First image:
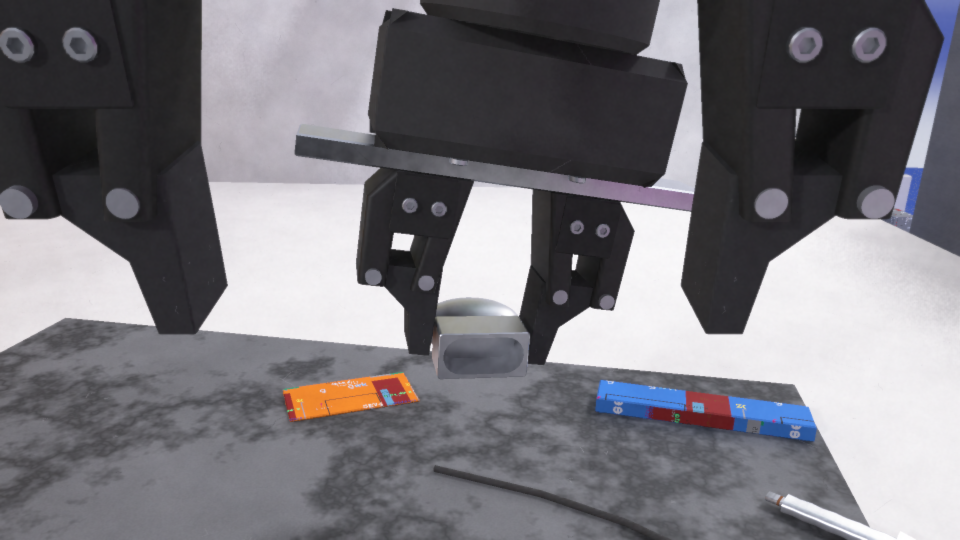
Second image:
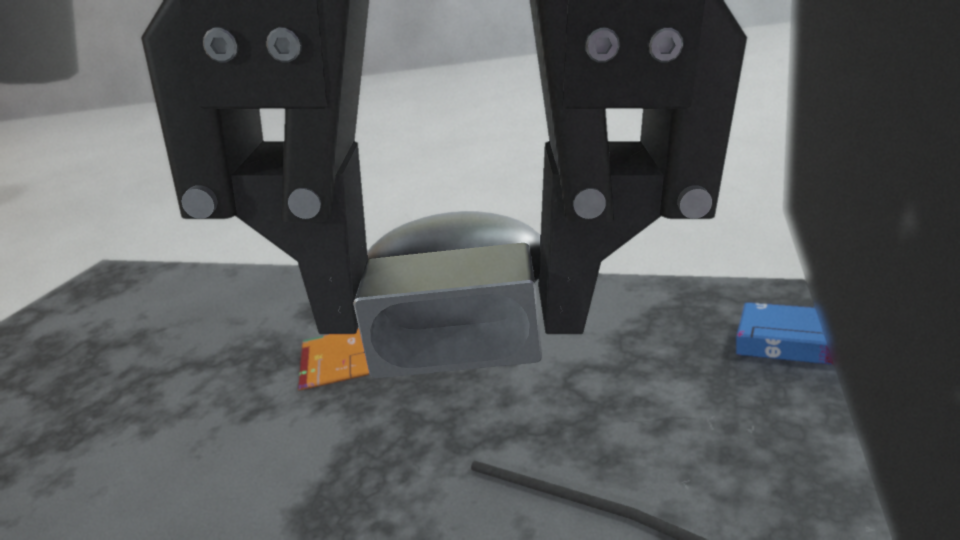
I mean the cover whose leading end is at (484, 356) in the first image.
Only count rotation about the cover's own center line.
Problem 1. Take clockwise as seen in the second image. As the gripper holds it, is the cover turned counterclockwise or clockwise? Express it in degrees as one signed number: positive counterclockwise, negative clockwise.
+7
